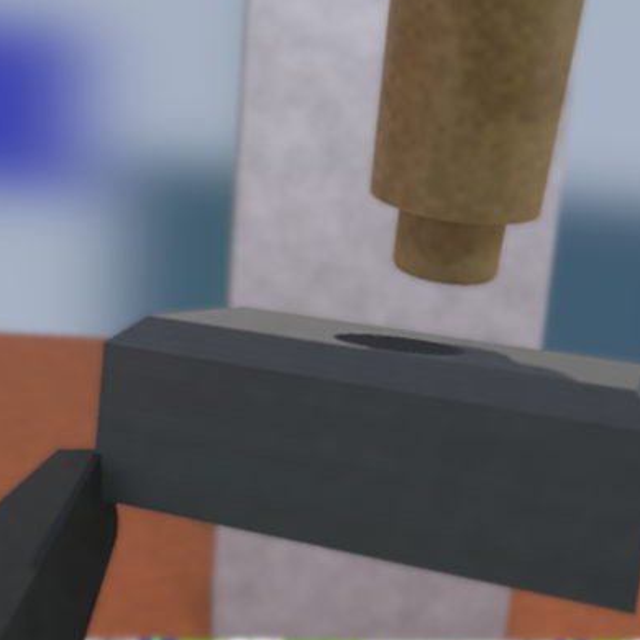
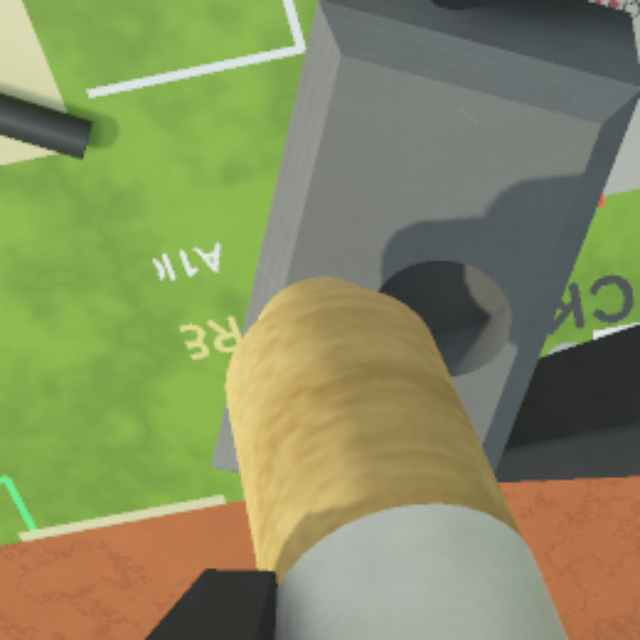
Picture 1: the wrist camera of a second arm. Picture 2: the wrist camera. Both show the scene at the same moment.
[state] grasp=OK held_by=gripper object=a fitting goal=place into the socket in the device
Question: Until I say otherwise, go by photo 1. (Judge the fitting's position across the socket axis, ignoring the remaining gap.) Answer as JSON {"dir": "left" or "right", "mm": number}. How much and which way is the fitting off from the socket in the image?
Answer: {"dir": "right", "mm": 3.1}

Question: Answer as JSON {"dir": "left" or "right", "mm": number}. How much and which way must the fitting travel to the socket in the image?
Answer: {"dir": "left", "mm": 3.1}

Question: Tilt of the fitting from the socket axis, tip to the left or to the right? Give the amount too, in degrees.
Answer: Left, 1.3 degrees

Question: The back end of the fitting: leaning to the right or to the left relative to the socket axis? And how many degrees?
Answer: Right, 1.3 degrees

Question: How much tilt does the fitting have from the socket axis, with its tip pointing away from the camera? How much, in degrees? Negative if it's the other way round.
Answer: 15.2

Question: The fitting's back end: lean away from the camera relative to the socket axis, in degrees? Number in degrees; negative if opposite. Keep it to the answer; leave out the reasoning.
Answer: -15.2

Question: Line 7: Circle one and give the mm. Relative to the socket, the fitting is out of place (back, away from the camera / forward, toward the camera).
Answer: Back, away from the camera, 9.2 mm

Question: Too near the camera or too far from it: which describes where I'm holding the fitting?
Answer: Too far from it.

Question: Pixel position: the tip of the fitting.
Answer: (444, 268)

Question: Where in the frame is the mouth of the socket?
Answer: (399, 343)

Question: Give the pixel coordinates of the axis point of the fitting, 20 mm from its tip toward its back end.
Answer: (478, 47)

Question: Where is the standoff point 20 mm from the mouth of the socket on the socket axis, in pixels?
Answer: (428, 105)

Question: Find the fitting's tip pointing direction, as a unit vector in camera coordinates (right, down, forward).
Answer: [-0.12, 0.91, 0.39]

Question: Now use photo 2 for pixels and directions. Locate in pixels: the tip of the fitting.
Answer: (318, 330)

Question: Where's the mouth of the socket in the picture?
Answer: (441, 320)

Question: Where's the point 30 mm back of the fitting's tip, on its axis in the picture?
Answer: (402, 597)

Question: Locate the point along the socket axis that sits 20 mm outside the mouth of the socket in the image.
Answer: (432, 481)

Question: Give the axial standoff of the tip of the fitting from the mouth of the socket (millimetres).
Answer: 6.5 mm

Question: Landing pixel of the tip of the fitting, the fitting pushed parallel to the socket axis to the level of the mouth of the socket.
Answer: (326, 284)

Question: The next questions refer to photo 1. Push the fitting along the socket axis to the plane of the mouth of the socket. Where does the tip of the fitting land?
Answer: (435, 337)
